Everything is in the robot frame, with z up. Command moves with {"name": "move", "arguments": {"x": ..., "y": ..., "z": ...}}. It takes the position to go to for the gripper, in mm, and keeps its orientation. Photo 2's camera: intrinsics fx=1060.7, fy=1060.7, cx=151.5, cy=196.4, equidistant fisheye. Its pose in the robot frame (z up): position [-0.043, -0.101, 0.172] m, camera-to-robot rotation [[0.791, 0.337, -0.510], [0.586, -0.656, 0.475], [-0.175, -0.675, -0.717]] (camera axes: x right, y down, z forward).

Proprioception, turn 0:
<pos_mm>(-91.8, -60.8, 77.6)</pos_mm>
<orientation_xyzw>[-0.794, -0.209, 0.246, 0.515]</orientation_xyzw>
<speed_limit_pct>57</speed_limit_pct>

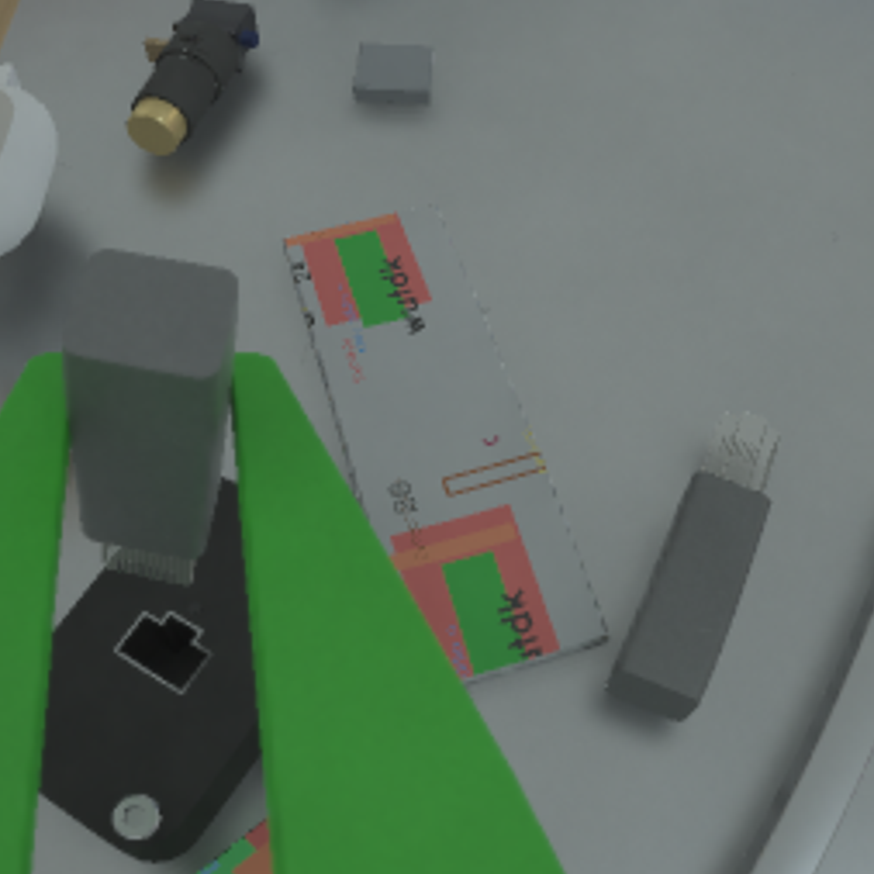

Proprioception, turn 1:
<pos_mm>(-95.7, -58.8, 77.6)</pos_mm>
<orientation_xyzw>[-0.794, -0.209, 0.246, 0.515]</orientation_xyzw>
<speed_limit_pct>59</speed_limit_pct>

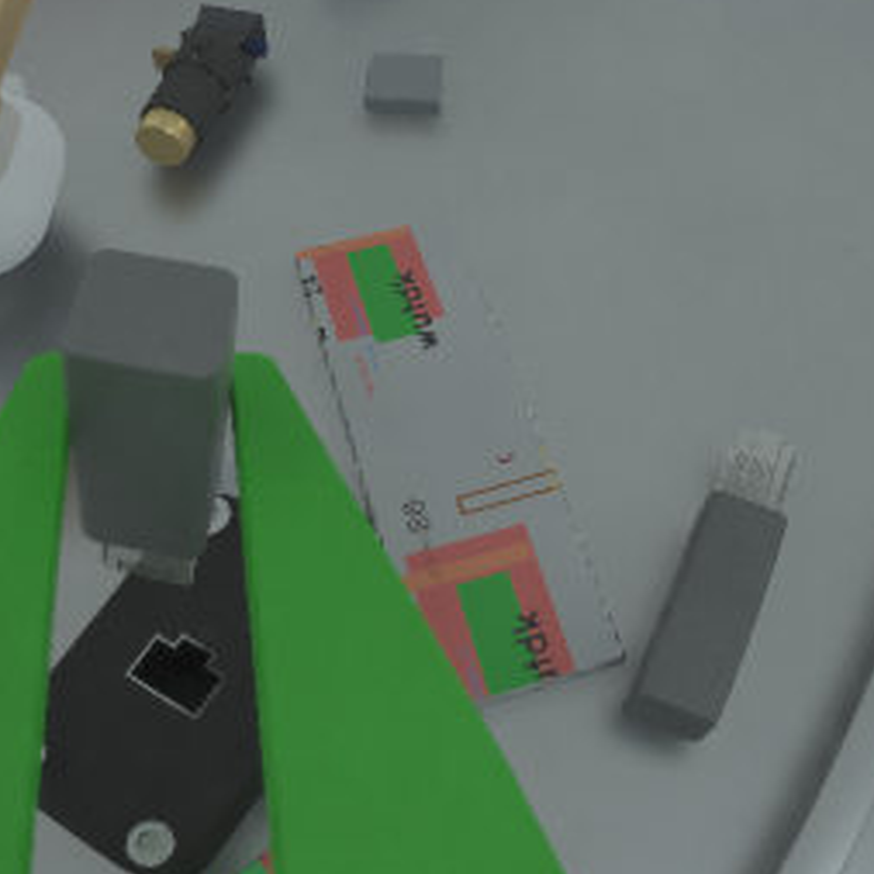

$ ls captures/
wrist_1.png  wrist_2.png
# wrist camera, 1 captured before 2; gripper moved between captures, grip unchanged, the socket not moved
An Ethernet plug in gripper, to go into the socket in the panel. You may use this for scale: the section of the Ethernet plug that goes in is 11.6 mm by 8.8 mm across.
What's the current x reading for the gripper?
-95.7 mm
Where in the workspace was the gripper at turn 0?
(-91.8, -60.8, 77.6)
